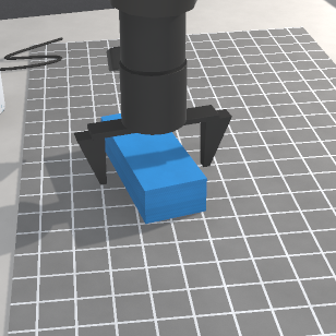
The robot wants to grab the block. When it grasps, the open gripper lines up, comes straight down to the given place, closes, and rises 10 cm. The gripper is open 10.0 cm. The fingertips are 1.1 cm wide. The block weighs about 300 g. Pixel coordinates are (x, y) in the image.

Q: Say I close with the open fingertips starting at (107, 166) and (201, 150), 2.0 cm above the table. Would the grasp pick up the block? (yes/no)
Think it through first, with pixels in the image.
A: Way in: clear.
The fingers overlap it by 1.7 cm from their tips.
Width at the pads: 6.0 cm
Once gripped, the pads press on it head-on.
Weight: about 300 g
Center of mass: (149, 160), 0.1 cm horizontally from the middle of where it's gripped
The pads can hold that.
Answer: yes
